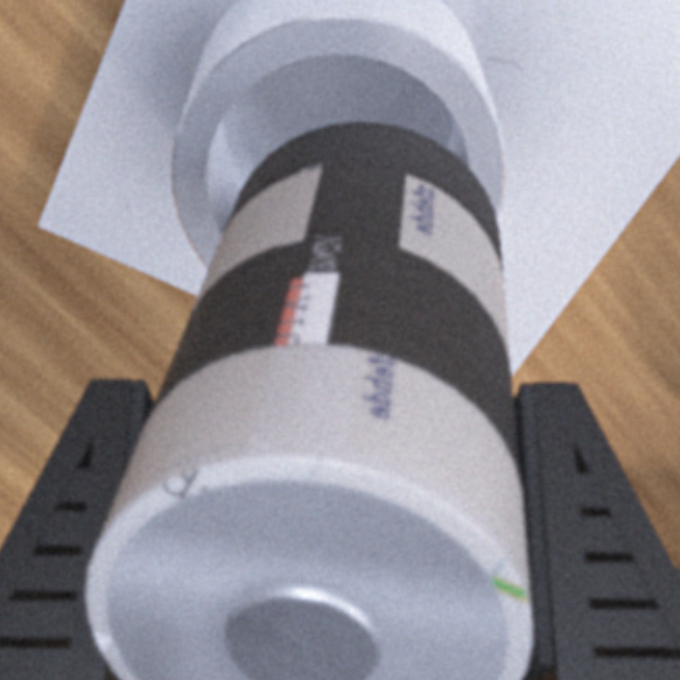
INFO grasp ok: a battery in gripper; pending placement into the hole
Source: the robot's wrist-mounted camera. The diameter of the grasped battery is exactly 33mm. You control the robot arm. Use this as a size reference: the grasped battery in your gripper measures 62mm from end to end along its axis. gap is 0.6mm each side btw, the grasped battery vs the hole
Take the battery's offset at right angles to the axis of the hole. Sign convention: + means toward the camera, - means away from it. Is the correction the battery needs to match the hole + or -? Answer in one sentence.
The correction is +.
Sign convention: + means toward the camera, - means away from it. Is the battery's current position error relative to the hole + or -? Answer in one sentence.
The error is -.
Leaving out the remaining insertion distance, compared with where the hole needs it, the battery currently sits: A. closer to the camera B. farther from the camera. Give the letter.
B
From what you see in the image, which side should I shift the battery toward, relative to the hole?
The left
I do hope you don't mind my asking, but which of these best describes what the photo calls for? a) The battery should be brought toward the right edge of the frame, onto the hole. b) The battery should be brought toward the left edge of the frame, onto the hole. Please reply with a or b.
b
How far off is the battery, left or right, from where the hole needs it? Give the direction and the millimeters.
3 mm right
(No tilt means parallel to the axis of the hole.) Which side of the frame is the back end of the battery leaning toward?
Left
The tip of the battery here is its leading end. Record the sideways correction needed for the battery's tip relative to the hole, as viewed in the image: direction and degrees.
Left, 5°
